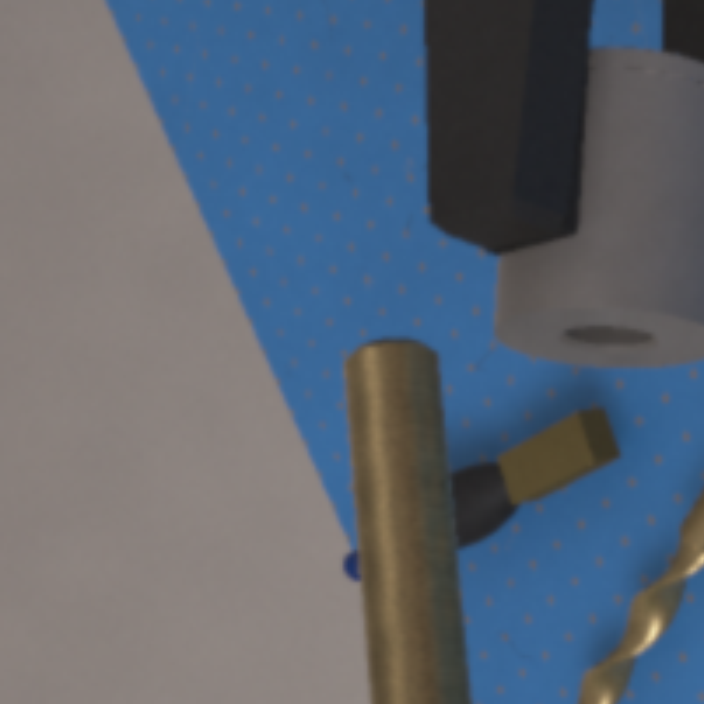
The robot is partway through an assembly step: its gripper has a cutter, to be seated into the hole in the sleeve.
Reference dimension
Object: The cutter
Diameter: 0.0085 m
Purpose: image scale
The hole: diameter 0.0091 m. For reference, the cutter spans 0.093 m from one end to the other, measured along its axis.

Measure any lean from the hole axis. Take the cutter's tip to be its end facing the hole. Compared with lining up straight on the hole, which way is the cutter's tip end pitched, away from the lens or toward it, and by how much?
Away from the lens, 8°

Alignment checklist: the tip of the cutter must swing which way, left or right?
right

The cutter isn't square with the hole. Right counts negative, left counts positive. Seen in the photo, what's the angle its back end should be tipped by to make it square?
9°

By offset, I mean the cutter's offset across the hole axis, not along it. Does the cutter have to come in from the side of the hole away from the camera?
No

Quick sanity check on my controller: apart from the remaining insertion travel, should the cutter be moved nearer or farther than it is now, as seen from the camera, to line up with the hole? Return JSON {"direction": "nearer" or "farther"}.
{"direction": "farther"}

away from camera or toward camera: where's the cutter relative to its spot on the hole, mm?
toward camera, 24.6 mm

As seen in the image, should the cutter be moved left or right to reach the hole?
Right
